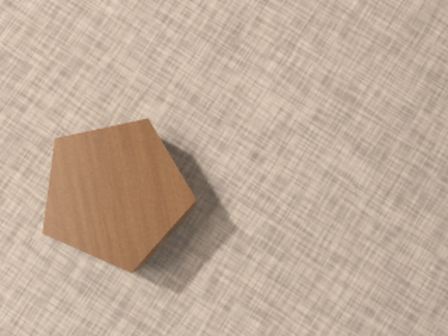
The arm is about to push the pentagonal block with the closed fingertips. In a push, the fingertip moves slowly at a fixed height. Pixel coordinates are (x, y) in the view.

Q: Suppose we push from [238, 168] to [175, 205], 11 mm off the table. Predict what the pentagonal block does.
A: It slides, and turns clockwise by about 20° (seen from above).
